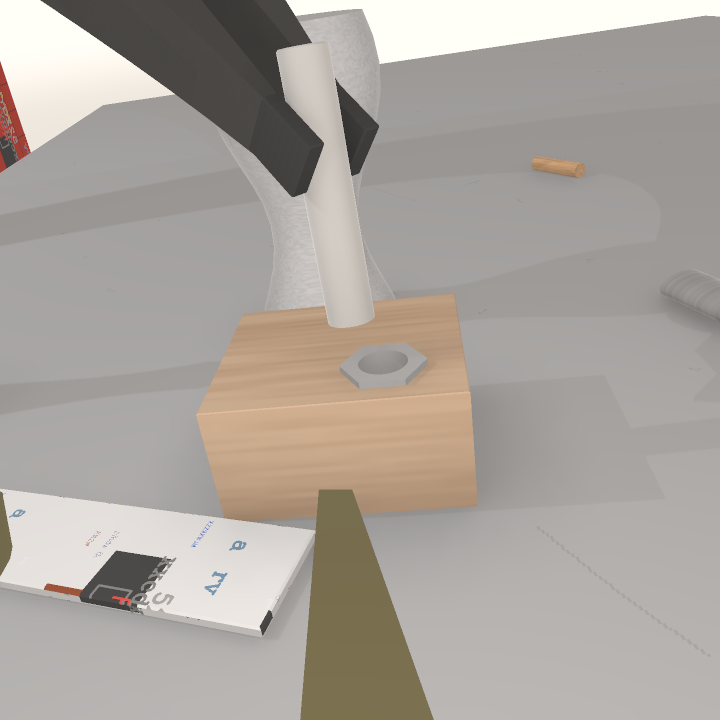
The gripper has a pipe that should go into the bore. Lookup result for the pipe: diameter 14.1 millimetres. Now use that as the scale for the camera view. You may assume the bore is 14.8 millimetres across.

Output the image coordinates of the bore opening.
(383, 361)

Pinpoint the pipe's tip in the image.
(351, 319)

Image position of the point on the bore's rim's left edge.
(358, 365)

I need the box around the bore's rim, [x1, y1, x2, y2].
[358, 350, 407, 374]

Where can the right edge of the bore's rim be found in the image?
(407, 358)

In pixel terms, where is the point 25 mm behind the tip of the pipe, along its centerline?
(336, 237)

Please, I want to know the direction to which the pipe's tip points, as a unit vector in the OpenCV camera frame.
[0.17, 0.92, 0.36]

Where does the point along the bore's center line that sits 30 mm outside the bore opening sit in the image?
(370, 266)

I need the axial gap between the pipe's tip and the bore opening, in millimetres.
10.7

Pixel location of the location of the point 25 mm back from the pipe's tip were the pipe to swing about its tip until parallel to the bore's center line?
(339, 239)

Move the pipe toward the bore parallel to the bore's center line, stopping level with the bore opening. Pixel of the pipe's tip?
(356, 351)

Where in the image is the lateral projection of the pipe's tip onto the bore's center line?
(378, 329)

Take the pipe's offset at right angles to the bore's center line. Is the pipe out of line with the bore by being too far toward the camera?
No

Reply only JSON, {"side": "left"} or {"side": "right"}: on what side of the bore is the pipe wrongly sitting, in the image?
{"side": "left"}

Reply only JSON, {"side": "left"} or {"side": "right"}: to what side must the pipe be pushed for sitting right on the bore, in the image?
{"side": "right"}

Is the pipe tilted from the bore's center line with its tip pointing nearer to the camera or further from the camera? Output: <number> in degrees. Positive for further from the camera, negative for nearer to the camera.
-6

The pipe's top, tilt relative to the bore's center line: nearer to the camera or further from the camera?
Further
